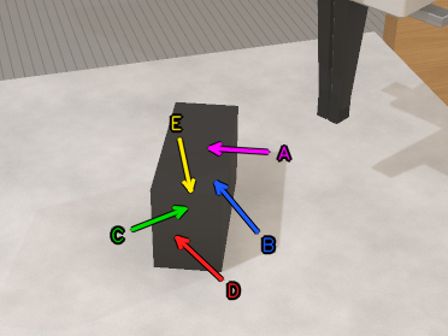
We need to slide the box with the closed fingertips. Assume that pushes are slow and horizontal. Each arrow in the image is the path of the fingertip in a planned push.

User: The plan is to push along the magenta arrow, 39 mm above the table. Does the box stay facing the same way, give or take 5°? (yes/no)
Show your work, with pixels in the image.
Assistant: The push goes from (267, 151) to (210, 148).
In the image, it goes mostly left.
The center of mass is at (197, 183). Projected to the push's height, it's at (197, 169).
The push's line passes above the center of mass.
Pushing left, above the center of mass, turns it counterclockwise.
Answer: no
